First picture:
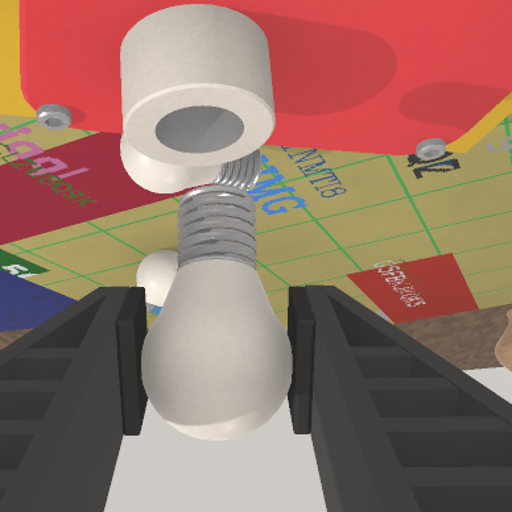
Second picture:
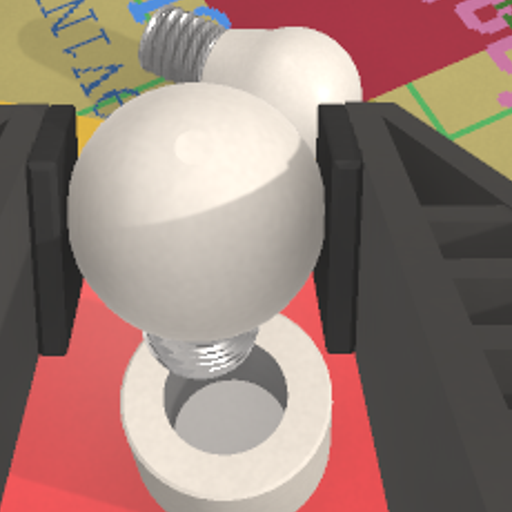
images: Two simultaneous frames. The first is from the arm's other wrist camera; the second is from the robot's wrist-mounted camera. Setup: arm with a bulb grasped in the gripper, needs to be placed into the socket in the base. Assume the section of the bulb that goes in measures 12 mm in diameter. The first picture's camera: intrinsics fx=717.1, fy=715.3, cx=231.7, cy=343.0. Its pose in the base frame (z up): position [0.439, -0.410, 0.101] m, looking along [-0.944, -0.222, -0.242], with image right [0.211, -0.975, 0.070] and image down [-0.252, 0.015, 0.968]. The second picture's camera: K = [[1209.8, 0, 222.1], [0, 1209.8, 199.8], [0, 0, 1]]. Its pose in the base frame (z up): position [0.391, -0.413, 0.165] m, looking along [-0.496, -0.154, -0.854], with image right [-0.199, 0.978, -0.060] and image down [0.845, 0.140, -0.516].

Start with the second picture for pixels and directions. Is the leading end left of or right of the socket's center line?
left
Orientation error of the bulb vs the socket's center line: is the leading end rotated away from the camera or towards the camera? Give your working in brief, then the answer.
Leading end at (200, 326)
30 mm back along its center line: (195, 185)
If it were straight, that would be at (172, 166)
The difference has a component of 22.0 px towards the camera
At about 10.56 px/mm, that's 22.0 / 10.56 = 2.1 mm
Its tail end leans asin(2.1 / 30) = 4° that way, so its leading end points away from the camera
Final answer: away
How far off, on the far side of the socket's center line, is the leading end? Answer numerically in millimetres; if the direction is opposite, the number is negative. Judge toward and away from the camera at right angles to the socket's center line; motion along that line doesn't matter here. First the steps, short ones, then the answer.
The second picture: leading end at (200, 326), socket at (225, 394)
The first picture: leading end at (216, 203), socket at (199, 130)
Let g be the gap along the axis, d the offset away from the second picture's camera, and s the offset to the right in the second picture
s ≈ -1.4 mm
In the second picture it looks 7.1 mm out along the axis: 0.38 g + 0.93 d + 0.01 s = 7.1
In the first picture it looks 10.6 mm out along the axis: 0.86 g + 0.5 d + 0.08 s = 10.6
Solving: g = 10.5 mm, d = 3.4 mm
Final answer: 3.4
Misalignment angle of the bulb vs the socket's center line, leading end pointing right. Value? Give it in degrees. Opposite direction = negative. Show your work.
Leading end at (200, 326)
30 mm back along its center line: (195, 185)
If it were straight, that would be at (172, 166)
The difference has a component of 20.0 px right
At about 12.56 px/mm, that's 20.0 / 12.56 = 1.6 mm
Its tail end leans asin(1.6 / 30) = 3° that way, so its leading end points left
Final answer: -3
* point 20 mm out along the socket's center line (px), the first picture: (207, 255)
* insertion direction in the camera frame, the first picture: [-0.07, -0.97, 0.24]
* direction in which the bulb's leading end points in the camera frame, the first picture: [-0.01, -0.95, 0.30]
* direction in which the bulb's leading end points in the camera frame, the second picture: [0.00, 0.46, 0.89]
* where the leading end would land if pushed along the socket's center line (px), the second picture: (208, 367)
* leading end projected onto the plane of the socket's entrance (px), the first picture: (212, 141)
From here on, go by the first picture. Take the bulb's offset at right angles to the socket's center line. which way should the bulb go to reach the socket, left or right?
left
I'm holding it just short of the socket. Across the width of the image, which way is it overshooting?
To the right.
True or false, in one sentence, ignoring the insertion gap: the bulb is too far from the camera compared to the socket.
True, it is too far from the camera.
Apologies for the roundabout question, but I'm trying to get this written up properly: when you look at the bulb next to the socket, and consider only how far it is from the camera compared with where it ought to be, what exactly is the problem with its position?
It's too far from the camera
